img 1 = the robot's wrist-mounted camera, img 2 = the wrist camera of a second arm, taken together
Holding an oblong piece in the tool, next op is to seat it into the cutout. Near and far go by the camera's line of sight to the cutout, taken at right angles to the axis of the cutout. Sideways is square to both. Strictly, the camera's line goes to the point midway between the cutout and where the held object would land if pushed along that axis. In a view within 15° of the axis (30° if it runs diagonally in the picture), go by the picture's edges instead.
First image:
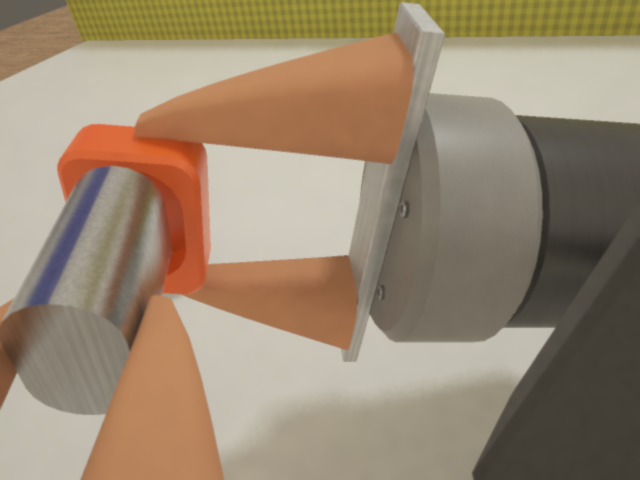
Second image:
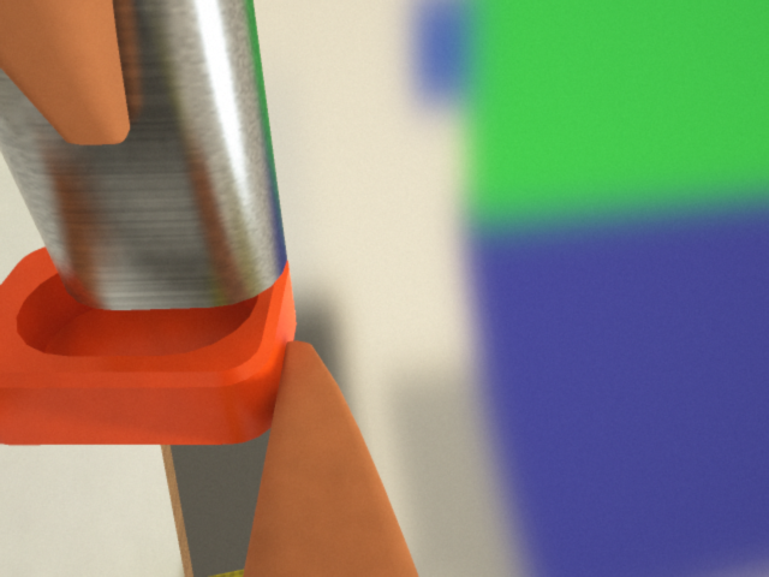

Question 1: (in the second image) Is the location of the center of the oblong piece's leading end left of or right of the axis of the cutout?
right
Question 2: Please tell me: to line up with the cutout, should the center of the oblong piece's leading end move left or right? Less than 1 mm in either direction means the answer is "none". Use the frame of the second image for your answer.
left
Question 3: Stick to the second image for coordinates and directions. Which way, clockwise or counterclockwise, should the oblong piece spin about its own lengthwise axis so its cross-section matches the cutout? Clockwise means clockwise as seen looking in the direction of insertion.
clockwise
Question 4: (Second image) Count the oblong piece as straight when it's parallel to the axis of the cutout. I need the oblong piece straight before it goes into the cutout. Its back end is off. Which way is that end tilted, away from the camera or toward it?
Toward the camera.
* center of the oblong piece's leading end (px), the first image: (125, 224)
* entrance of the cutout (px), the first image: (136, 229)
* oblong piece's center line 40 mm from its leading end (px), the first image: (81, 346)
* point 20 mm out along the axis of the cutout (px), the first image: (118, 278)
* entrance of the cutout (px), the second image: (141, 299)
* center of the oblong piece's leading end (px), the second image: (178, 262)
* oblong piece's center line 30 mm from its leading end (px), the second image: (127, 85)
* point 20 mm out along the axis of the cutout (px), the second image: (106, 200)
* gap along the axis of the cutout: 8.1 mm
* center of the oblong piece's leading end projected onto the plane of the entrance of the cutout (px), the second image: (189, 299)
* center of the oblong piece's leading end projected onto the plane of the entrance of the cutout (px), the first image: (133, 205)
